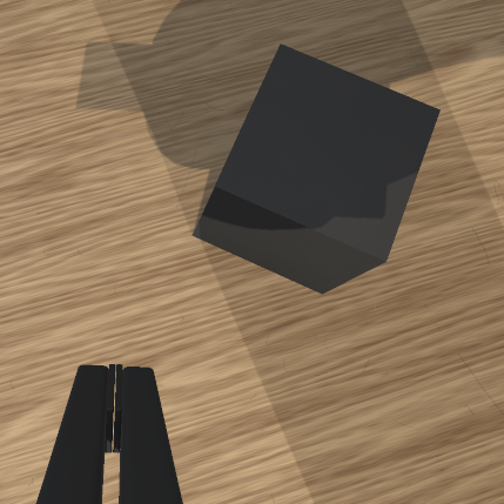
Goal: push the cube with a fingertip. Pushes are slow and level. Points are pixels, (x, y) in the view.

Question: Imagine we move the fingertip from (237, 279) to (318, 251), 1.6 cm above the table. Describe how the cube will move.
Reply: It slides, and turns counterclockwise by about 25° (seen from above).
